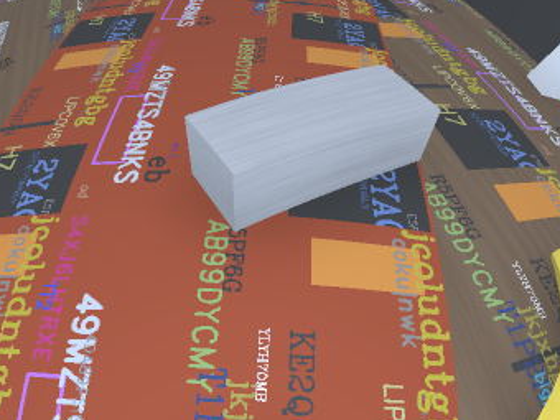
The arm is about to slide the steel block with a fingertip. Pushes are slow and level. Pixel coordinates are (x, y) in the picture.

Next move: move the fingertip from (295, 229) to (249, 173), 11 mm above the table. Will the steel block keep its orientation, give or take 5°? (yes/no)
no
